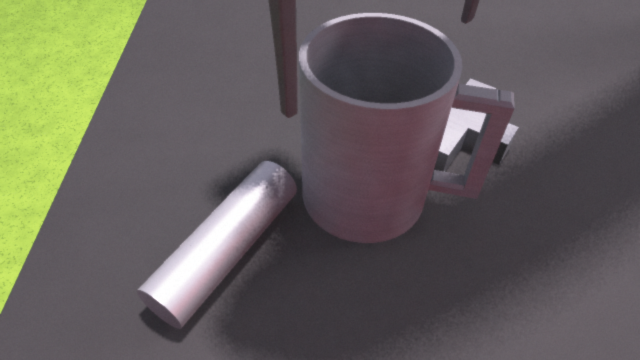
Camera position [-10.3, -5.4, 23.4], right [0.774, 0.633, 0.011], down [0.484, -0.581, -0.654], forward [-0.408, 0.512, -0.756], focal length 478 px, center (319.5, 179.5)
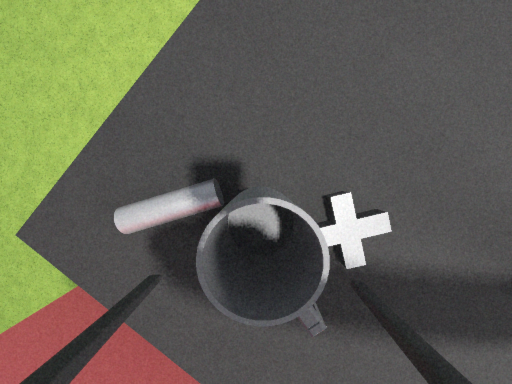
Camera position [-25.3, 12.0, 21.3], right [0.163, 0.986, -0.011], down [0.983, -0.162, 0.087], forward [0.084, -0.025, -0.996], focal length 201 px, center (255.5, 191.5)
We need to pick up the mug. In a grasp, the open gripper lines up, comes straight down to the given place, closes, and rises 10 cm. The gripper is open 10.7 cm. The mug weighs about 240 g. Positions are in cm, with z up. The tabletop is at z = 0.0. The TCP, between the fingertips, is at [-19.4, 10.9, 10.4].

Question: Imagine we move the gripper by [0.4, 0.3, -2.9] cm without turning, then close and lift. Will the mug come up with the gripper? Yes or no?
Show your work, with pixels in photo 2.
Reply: Open fingertips: [185, 262] and [336, 266]
Their height above the table: 7.6 cm
Way in: clear.
The fingers overlap it by 2.6 cm from their tips.
Width at the pads: 7.2 cm
Once gripped, the pads press on it about 20° from head-on.
Weight: about 240 g
Center of mass: [265, 239], 0.7 cm horizontally from the middle of where it's gripped
The pads can hold that.
Answer: Yes

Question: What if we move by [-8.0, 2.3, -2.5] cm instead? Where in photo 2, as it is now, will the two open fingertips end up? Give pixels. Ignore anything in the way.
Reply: [189, 137] and [353, 141]

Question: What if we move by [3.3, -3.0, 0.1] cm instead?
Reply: [121, 339] and [307, 345]

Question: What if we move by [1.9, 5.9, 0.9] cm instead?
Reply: [269, 303] and [476, 310]

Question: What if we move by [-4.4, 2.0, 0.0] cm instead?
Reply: [180, 196] and [377, 201]

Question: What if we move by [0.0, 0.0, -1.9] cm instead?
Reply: [175, 262] and [337, 267]

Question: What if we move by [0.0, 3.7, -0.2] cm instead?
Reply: [225, 266] and [414, 272]

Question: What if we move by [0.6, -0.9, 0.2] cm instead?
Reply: [145, 291] and [336, 297]

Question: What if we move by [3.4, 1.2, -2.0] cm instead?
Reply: [202, 307] and [361, 312]
